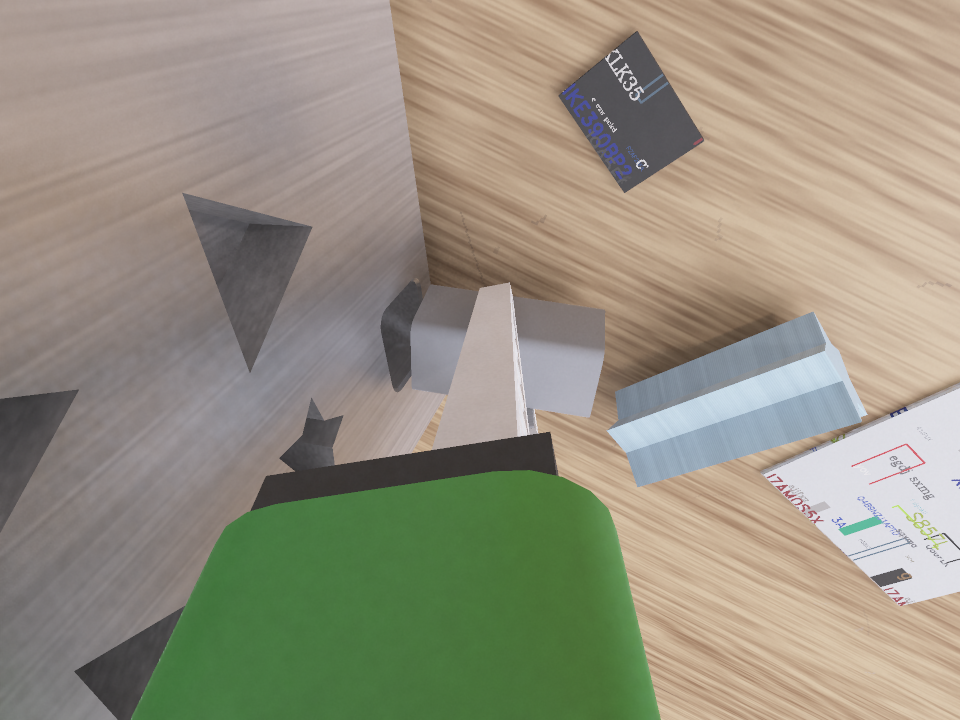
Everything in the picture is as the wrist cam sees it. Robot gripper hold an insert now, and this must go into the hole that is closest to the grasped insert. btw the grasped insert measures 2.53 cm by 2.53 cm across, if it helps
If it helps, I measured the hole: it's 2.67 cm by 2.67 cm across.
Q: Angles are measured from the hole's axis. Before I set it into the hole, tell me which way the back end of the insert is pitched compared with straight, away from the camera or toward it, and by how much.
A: Away from the camera by 12°
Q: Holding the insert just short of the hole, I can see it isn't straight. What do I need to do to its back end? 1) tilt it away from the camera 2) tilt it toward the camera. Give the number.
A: 2
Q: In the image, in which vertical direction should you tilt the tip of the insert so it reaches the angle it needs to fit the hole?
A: Down
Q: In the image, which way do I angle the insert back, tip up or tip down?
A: Tip down
